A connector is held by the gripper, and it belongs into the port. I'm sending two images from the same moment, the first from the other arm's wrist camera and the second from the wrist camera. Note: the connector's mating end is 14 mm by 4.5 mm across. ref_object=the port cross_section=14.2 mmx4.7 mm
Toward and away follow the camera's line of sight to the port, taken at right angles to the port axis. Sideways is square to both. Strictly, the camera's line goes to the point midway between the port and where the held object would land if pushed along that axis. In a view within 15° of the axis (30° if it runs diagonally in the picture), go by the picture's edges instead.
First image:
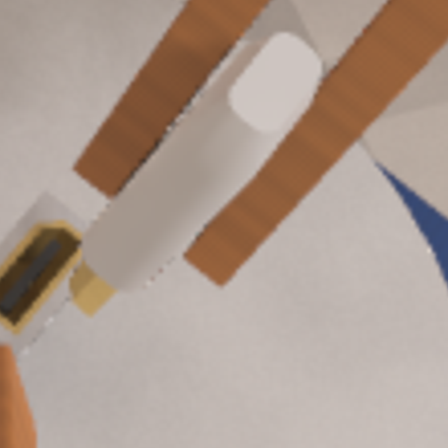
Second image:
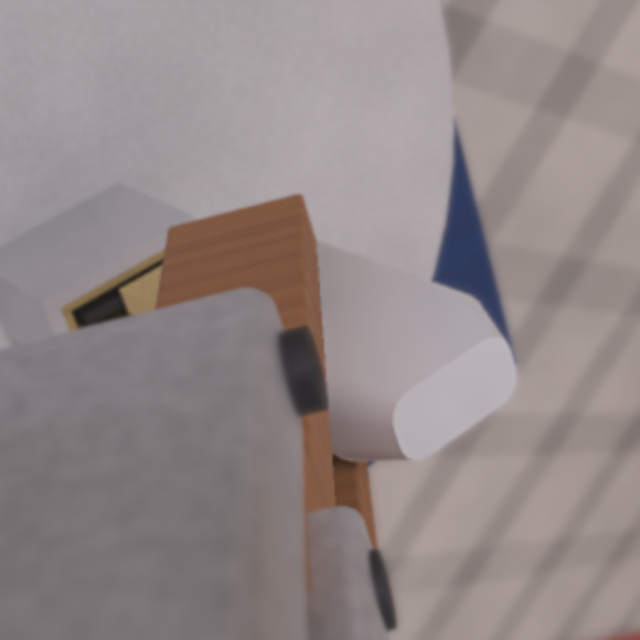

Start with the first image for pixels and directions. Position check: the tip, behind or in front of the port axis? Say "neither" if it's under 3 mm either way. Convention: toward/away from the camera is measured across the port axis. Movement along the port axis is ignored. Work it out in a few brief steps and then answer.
The first image: tip at [108, 262], port at [33, 271]
The second image: tip at [186, 274], port at [134, 297]
Let g be the gap along the axis, d the offset away from the first image's camera, and s the offset to the right in the first image
s ≈ 6.0 mm
In the first image it looks 5.5 mm out along the axis: 0.53 g + 0.85 d - 0.02 s = 5.5
In the second image it looks 3.3 mm out along the axis: 0.55 g - 0.46 d - 0.7 s = 3.3
Solving: g = 12.6 mm, d = -1.2 mm
=> neither
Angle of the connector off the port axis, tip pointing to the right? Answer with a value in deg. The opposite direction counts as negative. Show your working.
Tip at [108, 262]
30 mm back along its center line: [223, 139]
If it were straight, that would be at [210, 132]
The difference has a component of 14.2 px to the right
At about 10.16 px/mm, that's 14.2 / 10.16 = 1.4 mm
Its rear end leans asin(1.4 / 30) = 3° that way, so its tip points to the left
=> -3
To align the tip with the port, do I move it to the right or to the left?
Left
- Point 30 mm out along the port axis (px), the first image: [124, 146]
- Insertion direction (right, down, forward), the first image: [-0.30, 0.41, 0.86]
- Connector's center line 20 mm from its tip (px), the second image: [297, 325]
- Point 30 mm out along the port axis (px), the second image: [294, 385]
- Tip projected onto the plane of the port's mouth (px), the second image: [125, 243]
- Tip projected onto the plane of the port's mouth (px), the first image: [70, 311]
